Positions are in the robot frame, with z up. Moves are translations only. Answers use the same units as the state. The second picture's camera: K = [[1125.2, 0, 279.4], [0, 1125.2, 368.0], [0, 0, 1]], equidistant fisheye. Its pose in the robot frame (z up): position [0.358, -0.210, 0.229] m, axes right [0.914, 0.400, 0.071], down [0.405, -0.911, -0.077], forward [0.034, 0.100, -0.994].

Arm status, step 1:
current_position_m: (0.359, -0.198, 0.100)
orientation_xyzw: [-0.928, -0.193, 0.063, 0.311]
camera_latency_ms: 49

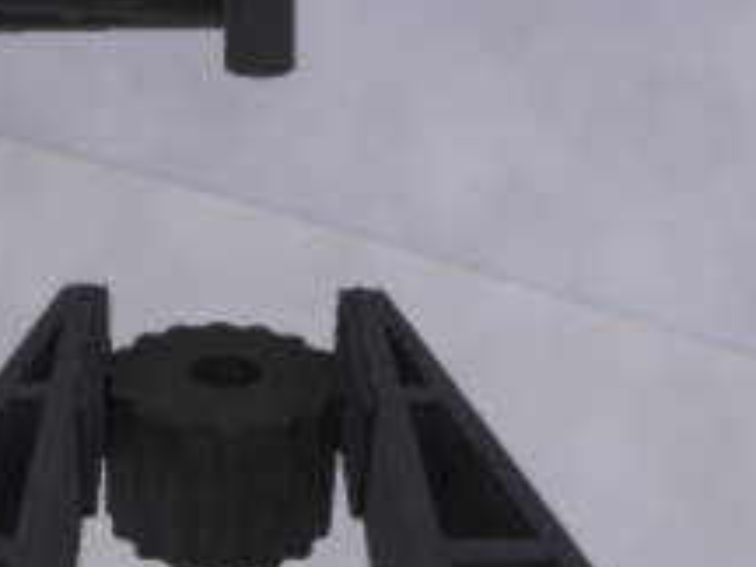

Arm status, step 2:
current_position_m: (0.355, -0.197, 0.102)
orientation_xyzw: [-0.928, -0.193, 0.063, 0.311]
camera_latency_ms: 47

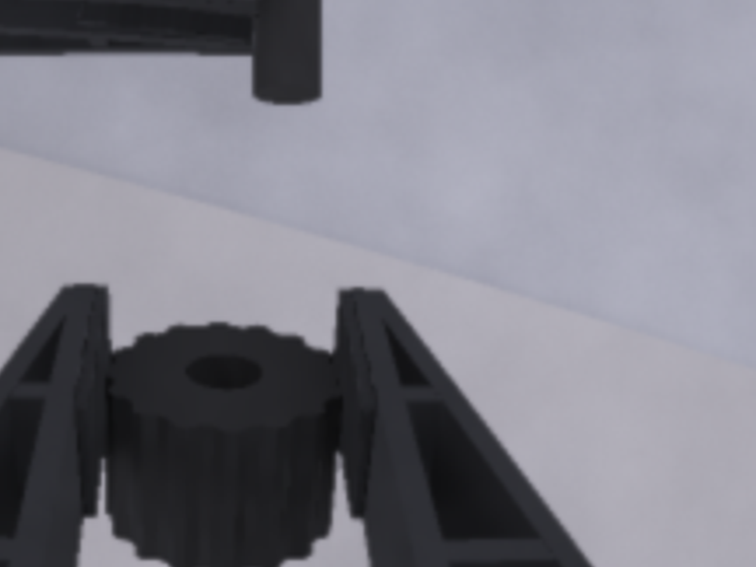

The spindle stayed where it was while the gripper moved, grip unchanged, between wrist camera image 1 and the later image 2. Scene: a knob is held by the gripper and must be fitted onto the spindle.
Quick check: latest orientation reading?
[-0.928, -0.193, 0.063, 0.311]
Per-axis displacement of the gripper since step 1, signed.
(-0.004, 0.001, 0.002)
